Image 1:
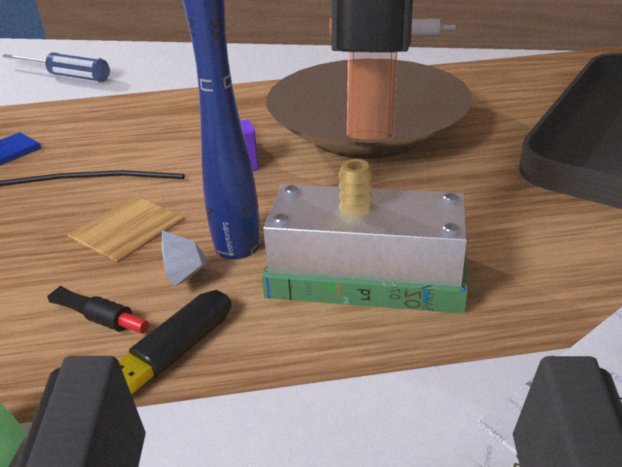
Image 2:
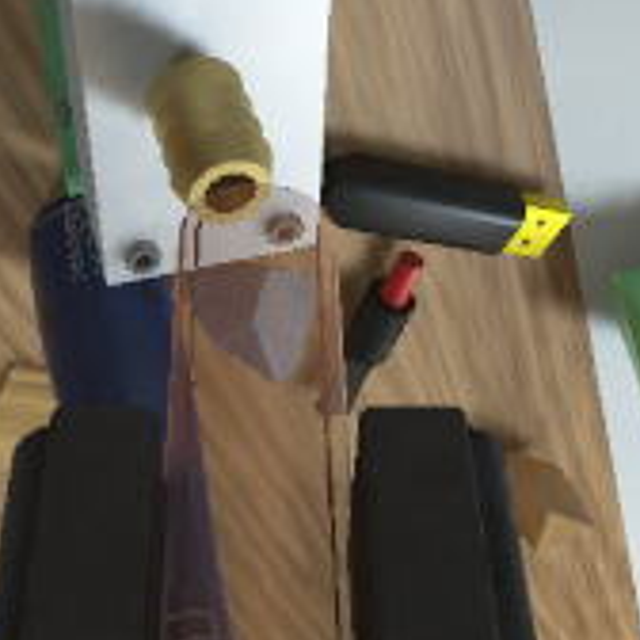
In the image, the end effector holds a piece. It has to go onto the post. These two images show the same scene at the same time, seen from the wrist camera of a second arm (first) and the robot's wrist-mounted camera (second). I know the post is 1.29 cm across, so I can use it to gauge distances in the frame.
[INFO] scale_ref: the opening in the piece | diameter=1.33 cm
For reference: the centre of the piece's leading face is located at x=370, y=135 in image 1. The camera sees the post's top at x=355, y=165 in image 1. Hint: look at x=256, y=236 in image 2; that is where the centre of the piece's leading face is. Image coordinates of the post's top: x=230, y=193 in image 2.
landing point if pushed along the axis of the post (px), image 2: x=227, y=160
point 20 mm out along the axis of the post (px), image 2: x=278, y=321
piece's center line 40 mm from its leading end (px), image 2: x=258, y=585
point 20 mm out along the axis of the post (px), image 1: x=355, y=115
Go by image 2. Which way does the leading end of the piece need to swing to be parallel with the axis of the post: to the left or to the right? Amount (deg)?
left, 14.9°
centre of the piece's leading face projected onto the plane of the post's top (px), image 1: x=370, y=165
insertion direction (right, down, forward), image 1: [0.04, 0.82, 0.57]
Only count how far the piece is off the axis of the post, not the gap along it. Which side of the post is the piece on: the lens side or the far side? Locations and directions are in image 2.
the lens side
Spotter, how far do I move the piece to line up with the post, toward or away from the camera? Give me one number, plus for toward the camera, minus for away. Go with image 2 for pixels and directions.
-5.3 mm
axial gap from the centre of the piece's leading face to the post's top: 12.5 mm
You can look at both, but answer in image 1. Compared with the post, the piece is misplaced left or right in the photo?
Right
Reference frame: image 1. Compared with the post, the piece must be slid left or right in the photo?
Left
